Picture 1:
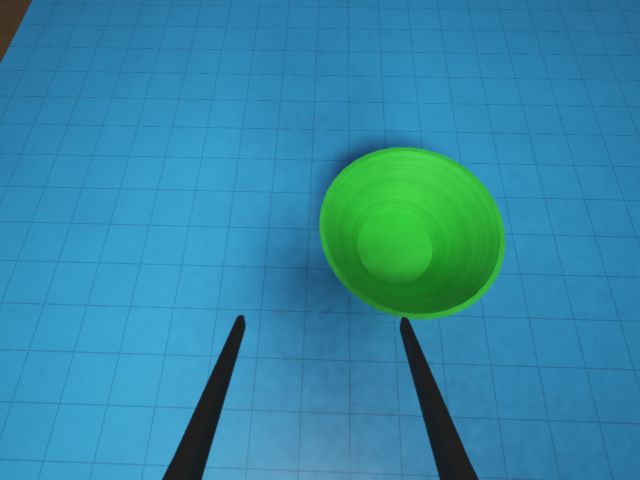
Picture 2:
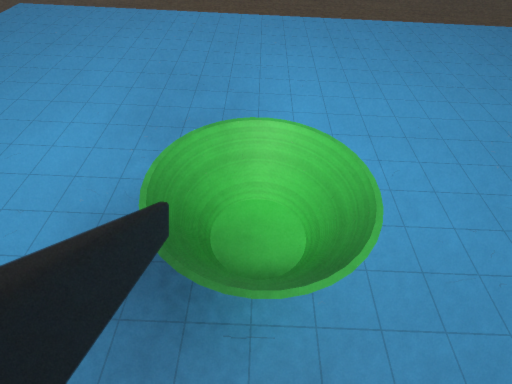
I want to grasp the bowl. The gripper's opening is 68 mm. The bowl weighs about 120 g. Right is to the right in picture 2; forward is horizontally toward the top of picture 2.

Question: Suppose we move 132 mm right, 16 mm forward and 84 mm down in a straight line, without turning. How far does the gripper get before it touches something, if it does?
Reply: About 105 mm
